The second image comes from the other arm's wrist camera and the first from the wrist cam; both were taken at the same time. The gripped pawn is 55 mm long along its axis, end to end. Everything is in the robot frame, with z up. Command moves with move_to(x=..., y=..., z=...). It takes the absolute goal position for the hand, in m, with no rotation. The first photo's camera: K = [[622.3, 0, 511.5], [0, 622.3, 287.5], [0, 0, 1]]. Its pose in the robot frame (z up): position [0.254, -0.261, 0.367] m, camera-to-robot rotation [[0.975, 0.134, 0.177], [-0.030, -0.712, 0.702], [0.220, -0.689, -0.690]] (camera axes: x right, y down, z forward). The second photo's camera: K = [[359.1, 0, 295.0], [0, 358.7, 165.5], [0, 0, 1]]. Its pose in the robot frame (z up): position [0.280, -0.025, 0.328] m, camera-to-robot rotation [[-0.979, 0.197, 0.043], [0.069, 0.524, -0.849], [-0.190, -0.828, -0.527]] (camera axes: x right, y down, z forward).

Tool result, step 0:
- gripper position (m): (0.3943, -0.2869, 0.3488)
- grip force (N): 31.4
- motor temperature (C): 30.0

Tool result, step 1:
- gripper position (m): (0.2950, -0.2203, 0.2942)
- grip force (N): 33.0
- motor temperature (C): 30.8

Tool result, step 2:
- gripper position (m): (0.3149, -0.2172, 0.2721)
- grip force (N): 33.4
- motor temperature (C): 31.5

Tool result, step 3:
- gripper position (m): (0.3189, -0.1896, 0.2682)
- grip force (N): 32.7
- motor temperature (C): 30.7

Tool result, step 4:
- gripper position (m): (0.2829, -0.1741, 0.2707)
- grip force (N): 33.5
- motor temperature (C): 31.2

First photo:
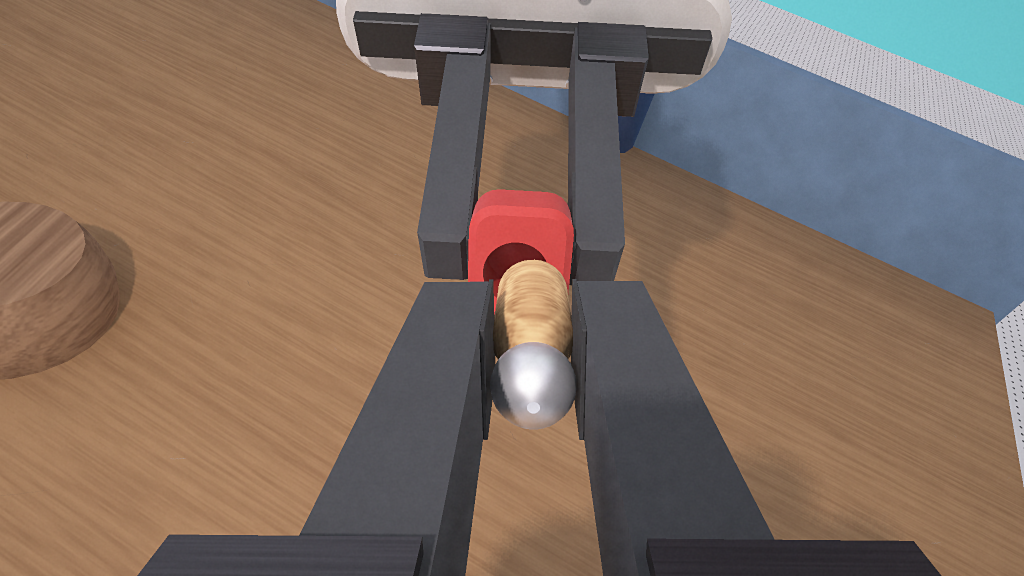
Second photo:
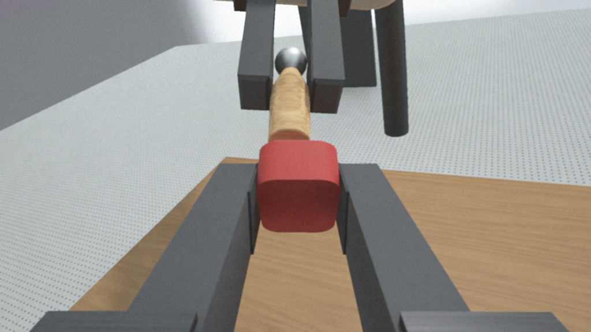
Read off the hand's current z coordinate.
0.2707 m

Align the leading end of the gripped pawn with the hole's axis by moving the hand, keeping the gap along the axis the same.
move_to(x=0.2786, y=-0.1739, z=0.2696)

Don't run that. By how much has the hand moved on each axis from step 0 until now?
(-0.1114, 0.1128, -0.0781)
